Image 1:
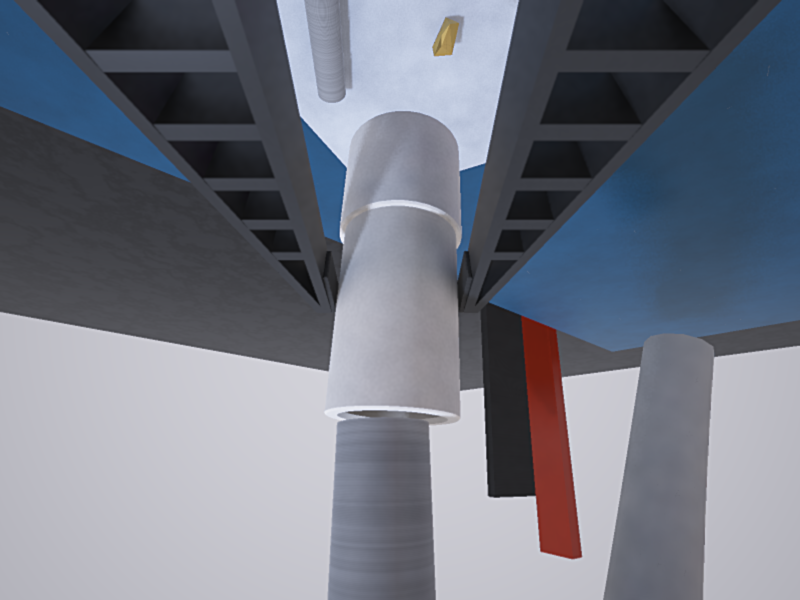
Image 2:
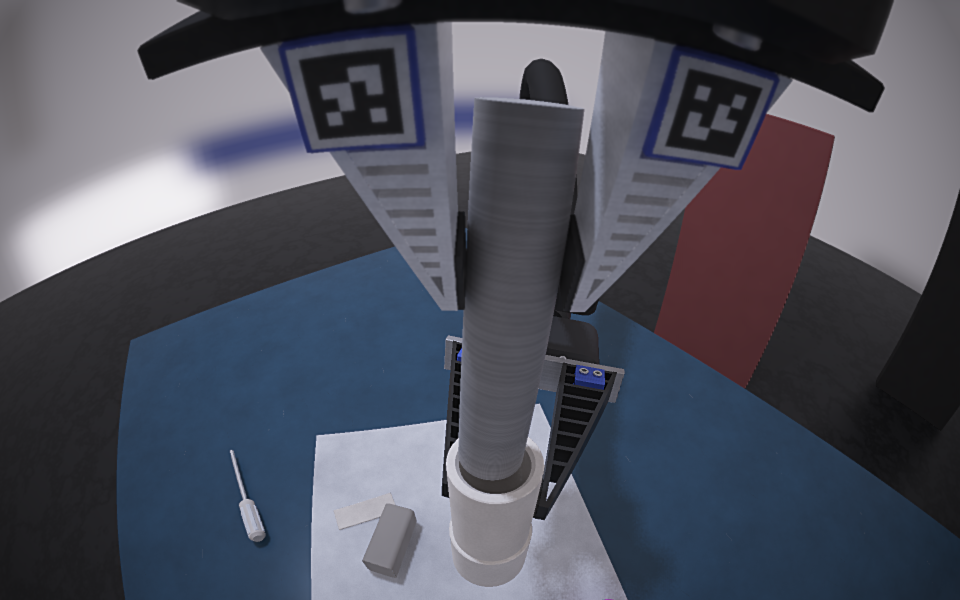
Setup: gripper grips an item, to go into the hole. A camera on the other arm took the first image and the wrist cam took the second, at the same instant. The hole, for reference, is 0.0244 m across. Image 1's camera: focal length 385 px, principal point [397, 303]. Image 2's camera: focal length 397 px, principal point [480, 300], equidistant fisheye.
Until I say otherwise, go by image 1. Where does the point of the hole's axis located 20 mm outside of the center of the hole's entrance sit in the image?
[388, 511]

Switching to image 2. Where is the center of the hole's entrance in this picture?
[495, 461]

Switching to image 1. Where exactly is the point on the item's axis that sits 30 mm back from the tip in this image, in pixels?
[382, 575]

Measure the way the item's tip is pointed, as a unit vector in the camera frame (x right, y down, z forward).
[-0.01, -0.91, 0.41]

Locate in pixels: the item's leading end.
[383, 423]

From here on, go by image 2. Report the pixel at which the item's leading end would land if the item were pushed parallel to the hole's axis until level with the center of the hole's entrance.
[490, 456]

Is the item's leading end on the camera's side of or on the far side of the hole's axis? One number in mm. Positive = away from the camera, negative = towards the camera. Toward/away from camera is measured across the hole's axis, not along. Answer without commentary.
2

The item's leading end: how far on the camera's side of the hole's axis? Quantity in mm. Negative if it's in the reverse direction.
-2

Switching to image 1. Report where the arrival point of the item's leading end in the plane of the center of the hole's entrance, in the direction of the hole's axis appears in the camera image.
[383, 417]

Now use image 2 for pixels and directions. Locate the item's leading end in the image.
[490, 453]

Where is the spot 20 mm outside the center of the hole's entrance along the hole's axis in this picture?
[497, 423]

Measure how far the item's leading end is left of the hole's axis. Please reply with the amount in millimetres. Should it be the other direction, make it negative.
2

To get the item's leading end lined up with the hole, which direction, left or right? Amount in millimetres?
Right, 2 mm

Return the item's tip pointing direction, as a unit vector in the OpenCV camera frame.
[-0.06, 0.85, 0.52]

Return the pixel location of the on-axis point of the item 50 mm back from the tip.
[505, 333]

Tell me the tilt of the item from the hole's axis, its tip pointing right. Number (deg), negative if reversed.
-2.8

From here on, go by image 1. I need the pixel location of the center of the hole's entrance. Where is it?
[392, 418]

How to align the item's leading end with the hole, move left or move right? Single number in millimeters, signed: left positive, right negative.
-2

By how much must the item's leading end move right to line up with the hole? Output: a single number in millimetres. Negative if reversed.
2

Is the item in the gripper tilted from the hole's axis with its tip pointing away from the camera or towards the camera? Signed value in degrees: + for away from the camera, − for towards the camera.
0.7

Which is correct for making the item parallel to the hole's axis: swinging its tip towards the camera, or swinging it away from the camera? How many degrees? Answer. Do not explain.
Towards, 0.7°
